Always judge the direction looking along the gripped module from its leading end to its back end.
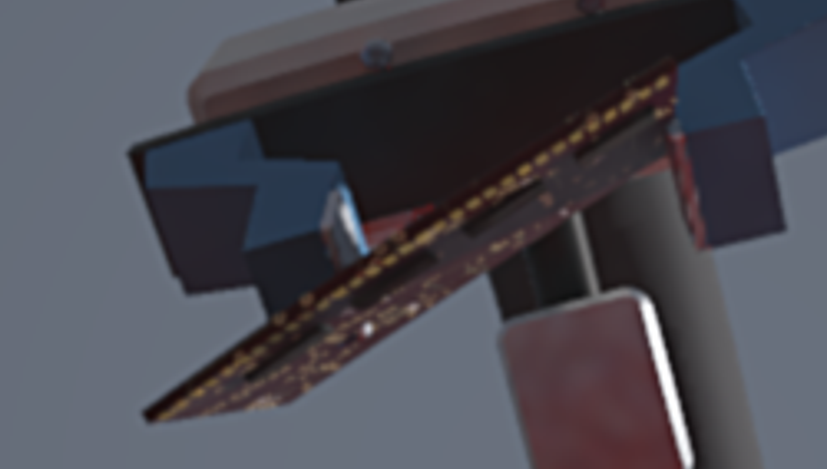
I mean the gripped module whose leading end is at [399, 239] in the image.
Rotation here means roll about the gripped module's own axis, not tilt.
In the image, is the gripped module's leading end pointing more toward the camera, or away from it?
Toward
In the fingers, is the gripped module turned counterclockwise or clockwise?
Counterclockwise
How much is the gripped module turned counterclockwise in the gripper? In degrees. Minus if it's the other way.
+19
